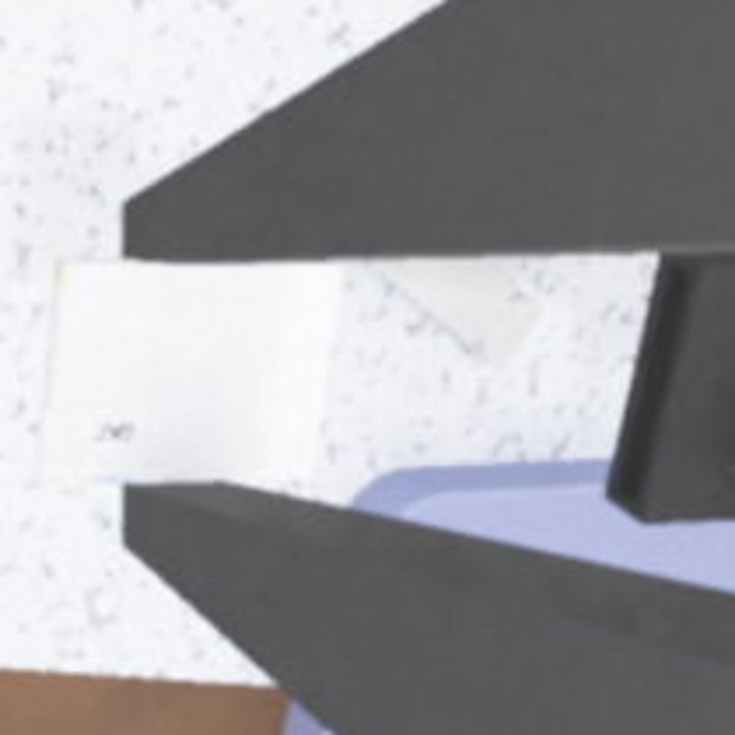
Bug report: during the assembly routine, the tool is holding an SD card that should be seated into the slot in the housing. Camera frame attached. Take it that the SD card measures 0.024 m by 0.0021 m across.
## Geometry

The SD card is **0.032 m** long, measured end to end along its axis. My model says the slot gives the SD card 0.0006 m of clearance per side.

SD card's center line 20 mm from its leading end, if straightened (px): [154, 372]
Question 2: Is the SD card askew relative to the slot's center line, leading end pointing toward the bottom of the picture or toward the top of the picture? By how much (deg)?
0 degrees
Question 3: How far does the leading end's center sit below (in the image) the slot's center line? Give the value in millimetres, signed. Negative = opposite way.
-2.1
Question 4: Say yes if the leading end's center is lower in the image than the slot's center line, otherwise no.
no
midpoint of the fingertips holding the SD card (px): [167, 371]
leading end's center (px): [323, 370]
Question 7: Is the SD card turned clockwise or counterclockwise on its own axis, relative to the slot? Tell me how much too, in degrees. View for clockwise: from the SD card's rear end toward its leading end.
3 degrees counterclockwise
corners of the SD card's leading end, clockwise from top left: [334, 261], [343, 266], [313, 477], [304, 470]
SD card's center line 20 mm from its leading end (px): [154, 372]
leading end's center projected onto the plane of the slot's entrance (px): [541, 367]
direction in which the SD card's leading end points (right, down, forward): [0.95, 0.01, 0.30]
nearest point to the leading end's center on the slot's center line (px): [415, 389]
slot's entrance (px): [649, 385]
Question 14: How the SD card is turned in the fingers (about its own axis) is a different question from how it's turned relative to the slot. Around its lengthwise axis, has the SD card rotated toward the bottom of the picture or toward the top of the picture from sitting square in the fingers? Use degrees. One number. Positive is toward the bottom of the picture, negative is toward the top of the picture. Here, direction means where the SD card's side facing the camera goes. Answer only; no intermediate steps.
16
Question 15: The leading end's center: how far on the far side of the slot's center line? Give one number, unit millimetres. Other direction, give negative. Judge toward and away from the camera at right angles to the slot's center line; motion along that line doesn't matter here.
18.1
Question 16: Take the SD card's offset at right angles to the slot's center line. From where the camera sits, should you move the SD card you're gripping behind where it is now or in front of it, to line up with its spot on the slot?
In front
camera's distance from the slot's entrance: 19.7 cm
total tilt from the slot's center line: 0 degrees
